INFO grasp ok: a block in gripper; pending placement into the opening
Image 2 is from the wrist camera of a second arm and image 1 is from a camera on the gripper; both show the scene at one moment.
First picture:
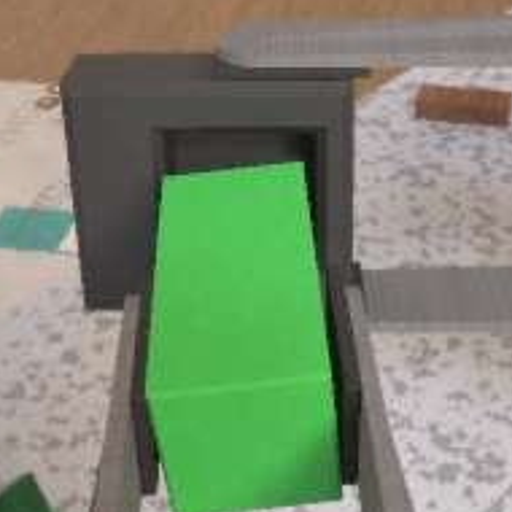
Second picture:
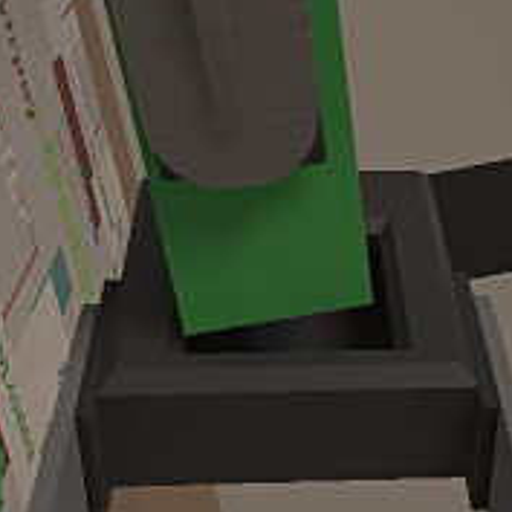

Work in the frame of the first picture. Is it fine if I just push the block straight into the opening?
No. Swing the block's rear end 6° left and 6° toward the camera, pivoting on its tip. Roll it 5° clockwise, as seen from its rear end. Move the block 2.3 mm toward the camera. Then guide it straight in.
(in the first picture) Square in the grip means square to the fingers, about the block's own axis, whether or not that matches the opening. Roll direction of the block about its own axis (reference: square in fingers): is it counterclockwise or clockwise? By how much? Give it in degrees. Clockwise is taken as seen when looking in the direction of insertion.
counterclockwise, 5°
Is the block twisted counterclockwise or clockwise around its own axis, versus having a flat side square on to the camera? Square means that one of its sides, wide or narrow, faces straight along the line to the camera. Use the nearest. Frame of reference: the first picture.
counterclockwise
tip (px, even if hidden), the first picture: (241, 224)
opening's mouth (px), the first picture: (241, 206)
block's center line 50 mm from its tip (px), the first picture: (247, 419)
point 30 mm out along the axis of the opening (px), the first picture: (228, 290)
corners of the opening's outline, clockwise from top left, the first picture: (161, 137), (316, 137), (316, 271), (171, 271)
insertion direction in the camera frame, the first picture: [0.02, -0.41, 0.91]
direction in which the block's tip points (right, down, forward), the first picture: [-0.07, -0.52, 0.85]
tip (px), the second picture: (272, 262)
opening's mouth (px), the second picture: (288, 279)
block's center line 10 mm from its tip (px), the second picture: (262, 207)
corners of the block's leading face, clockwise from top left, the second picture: (187, 225), (343, 199), (368, 304), (191, 334)
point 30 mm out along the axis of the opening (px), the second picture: (286, 92)
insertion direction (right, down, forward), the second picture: [-0.01, 0.88, 0.47]
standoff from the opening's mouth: 3.0 mm
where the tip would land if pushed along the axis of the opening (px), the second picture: (272, 279)
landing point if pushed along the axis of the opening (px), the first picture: (242, 217)
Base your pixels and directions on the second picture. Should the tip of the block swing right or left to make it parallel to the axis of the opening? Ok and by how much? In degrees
left, 7°
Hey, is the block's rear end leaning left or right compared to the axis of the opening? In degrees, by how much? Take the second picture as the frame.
left, 7°
